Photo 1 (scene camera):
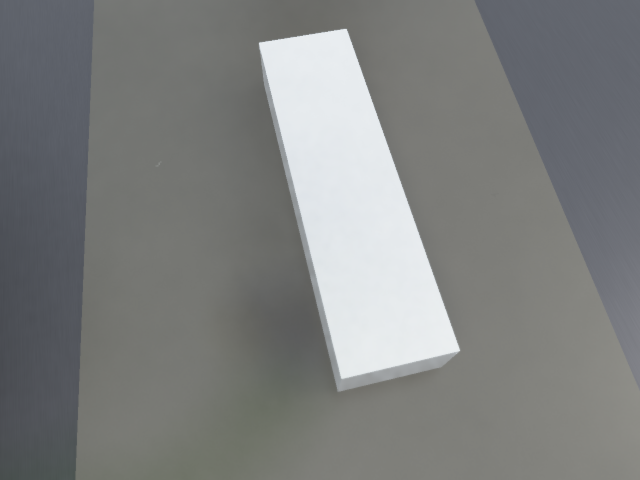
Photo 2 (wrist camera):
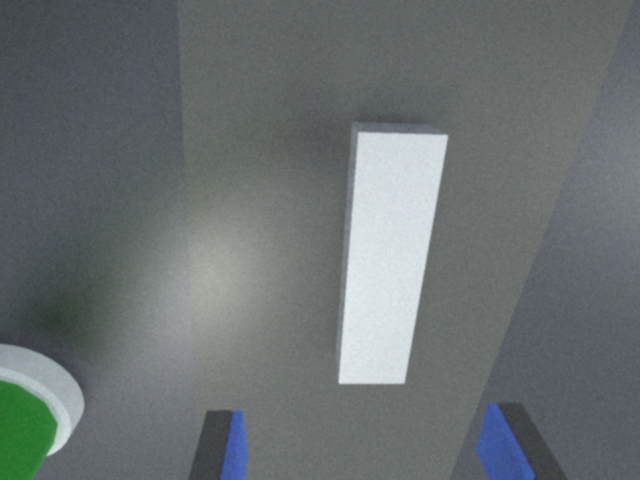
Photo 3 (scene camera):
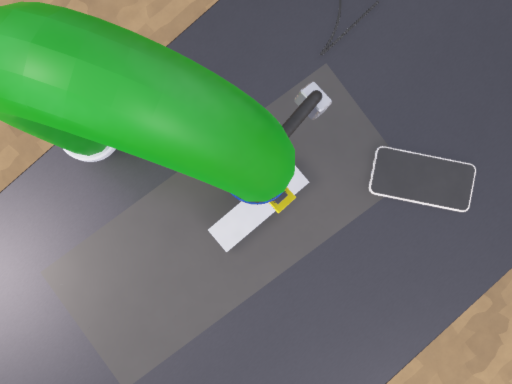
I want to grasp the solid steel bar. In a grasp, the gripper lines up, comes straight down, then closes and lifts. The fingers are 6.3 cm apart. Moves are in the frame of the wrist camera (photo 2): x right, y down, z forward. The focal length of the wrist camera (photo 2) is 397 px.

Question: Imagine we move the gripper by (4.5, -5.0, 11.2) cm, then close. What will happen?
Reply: A finger hits the solid steel bar on the way in.

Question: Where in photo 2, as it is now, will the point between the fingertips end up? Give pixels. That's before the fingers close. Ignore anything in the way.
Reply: (423, 241)

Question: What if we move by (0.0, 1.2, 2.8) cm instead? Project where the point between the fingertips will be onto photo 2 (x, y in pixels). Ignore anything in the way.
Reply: (355, 424)

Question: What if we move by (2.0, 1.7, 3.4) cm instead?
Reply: (409, 430)

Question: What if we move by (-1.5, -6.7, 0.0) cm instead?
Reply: (307, 176)
